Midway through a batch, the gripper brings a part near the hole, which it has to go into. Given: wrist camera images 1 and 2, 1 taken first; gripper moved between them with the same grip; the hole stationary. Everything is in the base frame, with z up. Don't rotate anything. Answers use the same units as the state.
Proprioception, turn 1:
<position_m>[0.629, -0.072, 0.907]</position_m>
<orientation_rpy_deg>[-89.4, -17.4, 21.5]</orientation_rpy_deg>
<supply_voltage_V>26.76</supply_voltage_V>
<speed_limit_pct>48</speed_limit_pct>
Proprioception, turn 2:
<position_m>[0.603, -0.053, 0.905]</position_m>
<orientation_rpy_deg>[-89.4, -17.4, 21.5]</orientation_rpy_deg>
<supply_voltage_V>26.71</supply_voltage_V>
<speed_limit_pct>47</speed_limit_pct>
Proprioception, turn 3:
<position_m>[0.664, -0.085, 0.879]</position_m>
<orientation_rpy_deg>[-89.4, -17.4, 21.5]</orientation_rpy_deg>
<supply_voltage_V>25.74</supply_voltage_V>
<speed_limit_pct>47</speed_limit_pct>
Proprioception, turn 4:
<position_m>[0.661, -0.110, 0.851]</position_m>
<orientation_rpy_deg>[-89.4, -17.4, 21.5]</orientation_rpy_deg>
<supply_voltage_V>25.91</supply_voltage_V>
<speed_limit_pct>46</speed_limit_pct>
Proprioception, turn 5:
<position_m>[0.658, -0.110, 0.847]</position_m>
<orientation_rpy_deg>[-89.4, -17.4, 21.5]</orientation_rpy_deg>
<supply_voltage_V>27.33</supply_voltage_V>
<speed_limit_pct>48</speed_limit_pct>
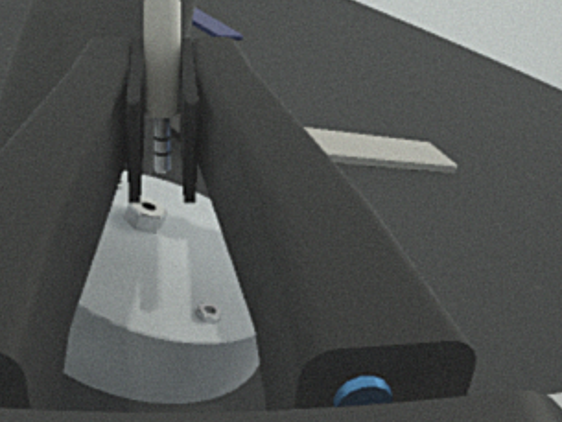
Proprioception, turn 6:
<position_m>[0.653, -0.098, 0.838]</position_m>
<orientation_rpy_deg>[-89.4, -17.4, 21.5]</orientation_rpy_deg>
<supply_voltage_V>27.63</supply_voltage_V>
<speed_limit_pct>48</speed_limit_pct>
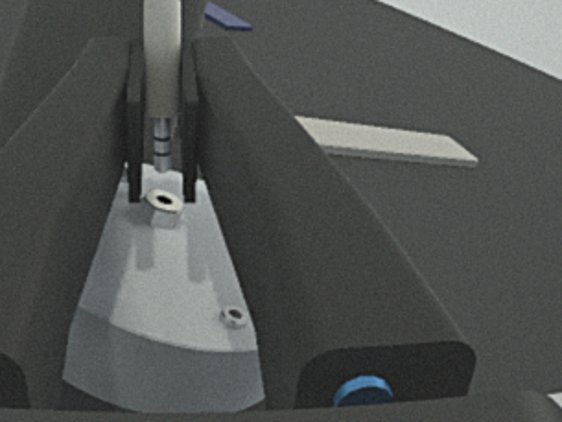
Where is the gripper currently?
[0.653, -0.098, 0.838]
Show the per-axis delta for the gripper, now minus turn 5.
[-0.005, 0.012, -0.009]
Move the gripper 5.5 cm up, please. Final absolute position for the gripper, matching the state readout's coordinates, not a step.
[0.653, -0.098, 0.893]
